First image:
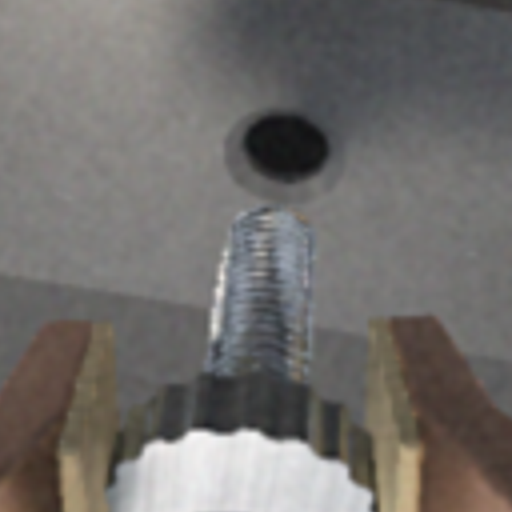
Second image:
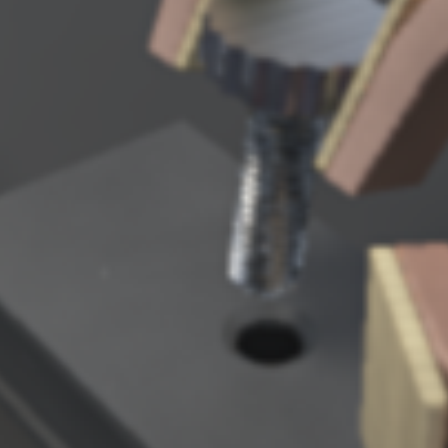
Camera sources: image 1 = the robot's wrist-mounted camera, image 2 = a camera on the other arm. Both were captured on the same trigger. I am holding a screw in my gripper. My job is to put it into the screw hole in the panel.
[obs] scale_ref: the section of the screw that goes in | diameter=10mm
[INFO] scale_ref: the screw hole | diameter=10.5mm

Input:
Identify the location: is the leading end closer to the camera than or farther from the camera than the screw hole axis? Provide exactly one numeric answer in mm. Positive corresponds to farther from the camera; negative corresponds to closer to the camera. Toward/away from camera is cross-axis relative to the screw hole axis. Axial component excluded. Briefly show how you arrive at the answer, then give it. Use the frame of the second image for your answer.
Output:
The second image: leading end at [263, 275], screw hole at [269, 333]
The first image: leading end at [272, 237], screw hole at [284, 157]
Let g be the gap along the axis, d the offset away from the second image's camera, and s the offset to the right in the second image
s ≈ -1.2 mm
In the second image it looks 8.2 mm out along the axis: 0.75 g + 0.66 d = 8.2
In the first image it looks 8.9 mm out along the axis: 0.62 g - 0.51 d - 0.6 s = 8.9
Solving: g = 12.1 mm, d = -1.3 mm
=> -1.3
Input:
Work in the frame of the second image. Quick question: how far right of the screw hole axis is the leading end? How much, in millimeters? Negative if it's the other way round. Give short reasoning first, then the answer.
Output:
Leading end at [263, 275], screw hole at [269, 333]
Gap along the axis ≈ 12.2 mm
Pushed straight in, it lands at [261, 339]
Its miss has a component of 8.2 px left
Scale that way ≈ 6.77 px/mm
Offset = 8.2 / 6.77 = 1.2 mm
=> -1.2
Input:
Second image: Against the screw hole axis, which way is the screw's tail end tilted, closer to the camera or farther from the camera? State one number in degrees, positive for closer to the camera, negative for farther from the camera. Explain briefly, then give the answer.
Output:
Leading end at [263, 275]
30 mm back along its center line: [290, 90]
If it were straight, that would be at [270, 92]
The difference has a component of 2.6 px farther from the camera
At about 4.19 px/mm, that's 2.6 / 4.19 = 0.6 mm
Its tail end leans asin(0.6 / 30) = 1° that way, so its leading end points closer to the camera
=> -1
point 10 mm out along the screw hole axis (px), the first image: [274, 212]
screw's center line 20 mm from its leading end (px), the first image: [257, 362]
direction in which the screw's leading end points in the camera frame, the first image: [0.06, -0.71, 0.70]
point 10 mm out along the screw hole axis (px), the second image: [272, 281]
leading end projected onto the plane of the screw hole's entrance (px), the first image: [284, 169]
